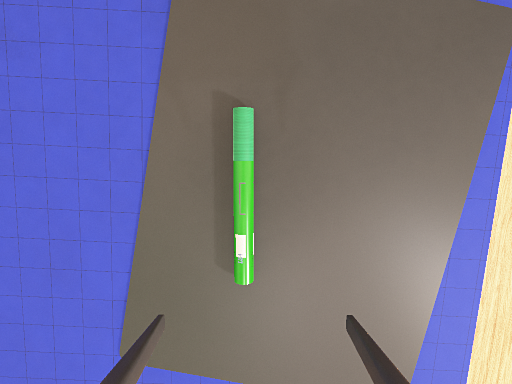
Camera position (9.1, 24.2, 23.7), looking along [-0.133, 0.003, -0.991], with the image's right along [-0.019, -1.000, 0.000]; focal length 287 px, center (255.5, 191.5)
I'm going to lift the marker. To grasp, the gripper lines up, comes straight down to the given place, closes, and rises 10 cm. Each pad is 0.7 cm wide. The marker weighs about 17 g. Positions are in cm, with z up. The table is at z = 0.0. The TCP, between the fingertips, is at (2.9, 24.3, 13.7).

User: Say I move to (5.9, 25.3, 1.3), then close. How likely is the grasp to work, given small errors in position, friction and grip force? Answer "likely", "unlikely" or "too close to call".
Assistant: too close to call
